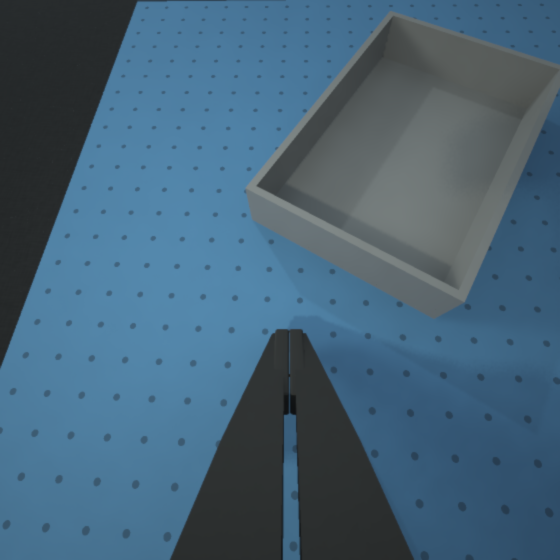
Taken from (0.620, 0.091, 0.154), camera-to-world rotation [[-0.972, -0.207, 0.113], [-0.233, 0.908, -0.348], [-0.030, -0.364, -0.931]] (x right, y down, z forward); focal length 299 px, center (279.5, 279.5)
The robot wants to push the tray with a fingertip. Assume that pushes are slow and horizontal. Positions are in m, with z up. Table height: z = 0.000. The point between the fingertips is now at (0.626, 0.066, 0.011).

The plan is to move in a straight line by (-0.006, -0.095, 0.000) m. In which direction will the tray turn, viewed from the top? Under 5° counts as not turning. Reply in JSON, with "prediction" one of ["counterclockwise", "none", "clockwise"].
{"prediction": "clockwise"}
